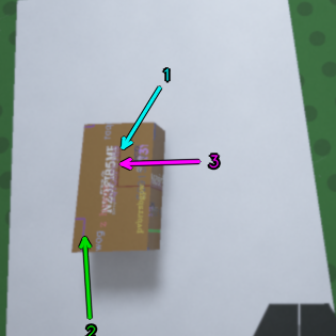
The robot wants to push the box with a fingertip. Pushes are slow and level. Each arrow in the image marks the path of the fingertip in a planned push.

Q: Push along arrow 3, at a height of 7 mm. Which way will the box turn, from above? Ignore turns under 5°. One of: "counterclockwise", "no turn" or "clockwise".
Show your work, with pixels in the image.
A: The push goes from [198, 161] to [121, 163].
In the image, it goes mostly left.
The center of mass is at [122, 187].
The push's line passes above the center of mass.
Pushing left, above the center of mass, turns it counterclockwise.
Answer: counterclockwise
